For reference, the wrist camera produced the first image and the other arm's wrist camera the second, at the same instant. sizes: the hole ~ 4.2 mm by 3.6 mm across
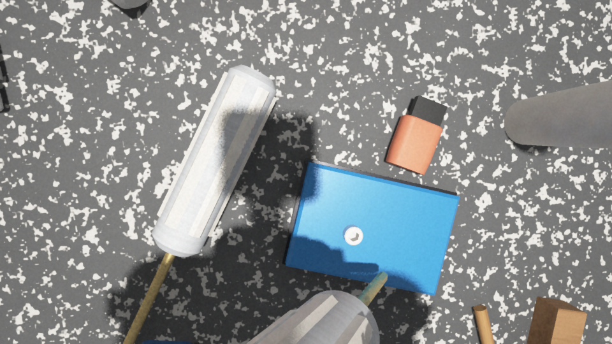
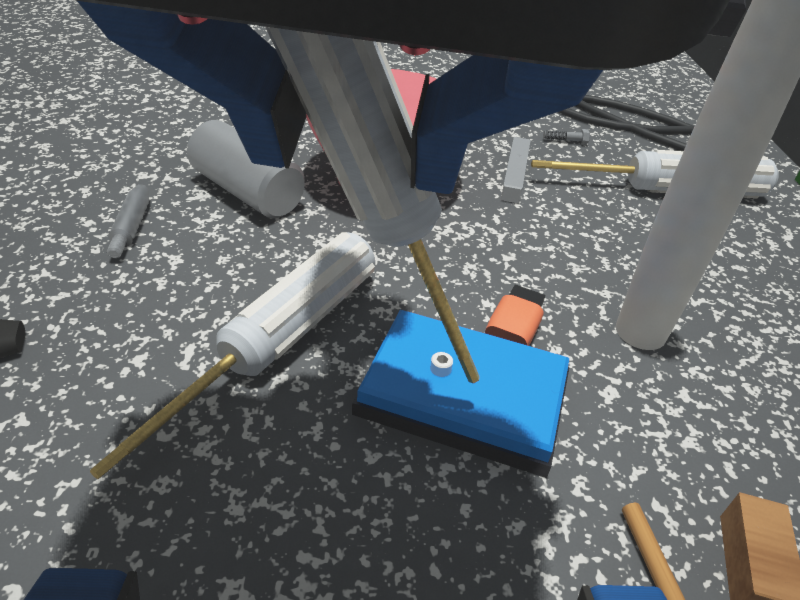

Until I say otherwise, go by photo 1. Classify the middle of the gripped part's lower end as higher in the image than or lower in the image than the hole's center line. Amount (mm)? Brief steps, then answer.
Leading end at (383, 276), hole at (354, 236)
Gap along the axis ≈ 6.8 mm
Pushed straight in, it lands at (378, 270)
Its miss has a component of 34.4 px toward the bottom of the picture
Scale that way ≈ 2.57 px/mm
Offset = 34.4 / 2.57 = 13.4 mm
Answer: 13.4 mm lower
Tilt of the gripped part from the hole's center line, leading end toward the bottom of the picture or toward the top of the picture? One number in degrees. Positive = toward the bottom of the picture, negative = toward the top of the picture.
5
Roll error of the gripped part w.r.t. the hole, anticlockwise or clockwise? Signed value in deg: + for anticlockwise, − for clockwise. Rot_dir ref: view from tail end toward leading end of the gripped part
9
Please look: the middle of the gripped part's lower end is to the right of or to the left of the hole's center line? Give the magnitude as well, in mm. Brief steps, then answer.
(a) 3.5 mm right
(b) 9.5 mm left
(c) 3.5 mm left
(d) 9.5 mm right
Leading end at (383, 276), hole at (354, 236)
Gap along the axis ≈ 6.8 mm
Pushed straight in, it lands at (378, 270)
Its miss has a component of 24.5 px to the right
Scale that way ≈ 2.58 px/mm
Offset = 24.5 / 2.58 = 9.5 mm
Answer: d
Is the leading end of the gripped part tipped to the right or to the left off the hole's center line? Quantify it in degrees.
27 deg right
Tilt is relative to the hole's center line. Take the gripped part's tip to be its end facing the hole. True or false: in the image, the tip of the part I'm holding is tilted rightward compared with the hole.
True
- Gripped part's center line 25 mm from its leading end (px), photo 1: (367, 295)
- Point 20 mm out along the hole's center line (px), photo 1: (366, 250)
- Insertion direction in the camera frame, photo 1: [-0.08, -0.07, 0.99]
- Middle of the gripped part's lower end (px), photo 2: (474, 379)
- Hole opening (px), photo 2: (442, 359)
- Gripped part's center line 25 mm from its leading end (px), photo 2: (446, 316)
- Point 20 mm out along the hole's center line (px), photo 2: (450, 313)
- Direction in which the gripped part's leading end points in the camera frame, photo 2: [0.37, 0.78, 0.51]
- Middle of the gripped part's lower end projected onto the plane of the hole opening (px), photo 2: (471, 394)
